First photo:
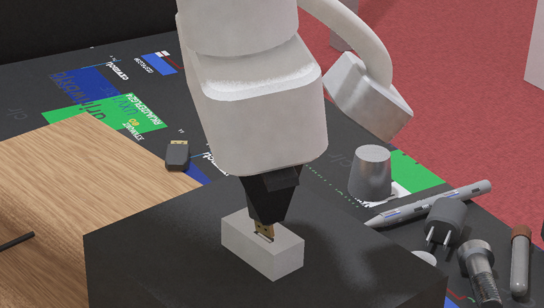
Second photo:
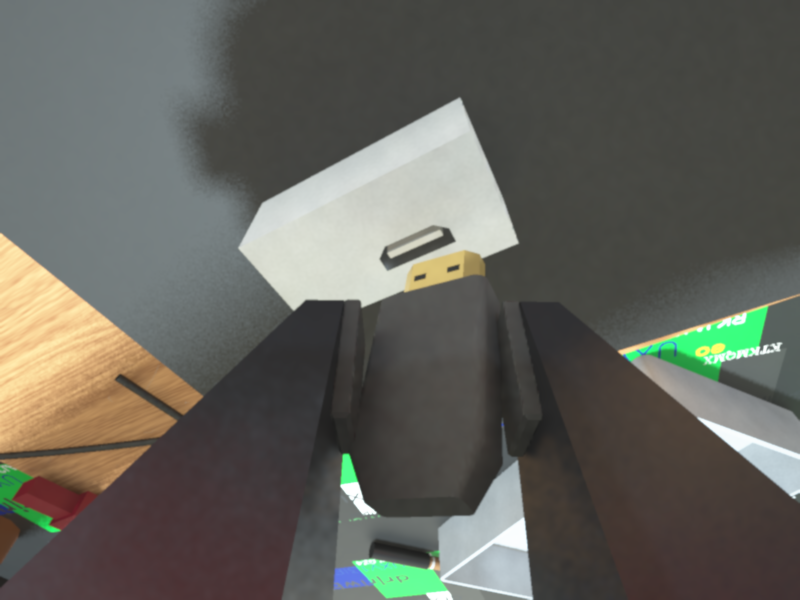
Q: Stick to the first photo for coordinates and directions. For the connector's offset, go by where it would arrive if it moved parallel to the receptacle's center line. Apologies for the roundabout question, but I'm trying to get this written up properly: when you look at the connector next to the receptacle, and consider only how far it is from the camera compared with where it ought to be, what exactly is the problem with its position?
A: It's too close to the camera

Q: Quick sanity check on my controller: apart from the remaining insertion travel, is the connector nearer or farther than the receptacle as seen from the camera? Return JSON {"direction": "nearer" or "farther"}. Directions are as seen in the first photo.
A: {"direction": "nearer"}

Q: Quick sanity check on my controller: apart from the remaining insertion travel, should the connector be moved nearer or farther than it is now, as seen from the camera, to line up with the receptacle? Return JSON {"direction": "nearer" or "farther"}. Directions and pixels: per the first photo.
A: {"direction": "farther"}

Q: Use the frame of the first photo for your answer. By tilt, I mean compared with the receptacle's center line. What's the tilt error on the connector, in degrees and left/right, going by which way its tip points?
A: 9° right

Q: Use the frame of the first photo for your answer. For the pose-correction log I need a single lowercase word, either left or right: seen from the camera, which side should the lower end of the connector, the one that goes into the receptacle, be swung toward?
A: left

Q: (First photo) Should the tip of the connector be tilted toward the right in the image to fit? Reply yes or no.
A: no

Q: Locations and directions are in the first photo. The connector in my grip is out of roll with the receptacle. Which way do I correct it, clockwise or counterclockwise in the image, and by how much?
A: Counterclockwise, by 2°.

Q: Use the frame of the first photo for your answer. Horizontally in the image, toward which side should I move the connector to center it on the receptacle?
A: The left.

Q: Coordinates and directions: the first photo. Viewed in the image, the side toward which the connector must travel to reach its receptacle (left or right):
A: Left

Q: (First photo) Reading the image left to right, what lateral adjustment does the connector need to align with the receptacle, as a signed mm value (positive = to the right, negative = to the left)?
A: -0.9 mm

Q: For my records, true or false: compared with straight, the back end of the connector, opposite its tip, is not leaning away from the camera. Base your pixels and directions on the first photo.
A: False

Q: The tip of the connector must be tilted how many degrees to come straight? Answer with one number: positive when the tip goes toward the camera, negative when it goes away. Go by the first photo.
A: -5°

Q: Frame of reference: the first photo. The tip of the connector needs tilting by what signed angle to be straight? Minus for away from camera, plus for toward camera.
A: -5°
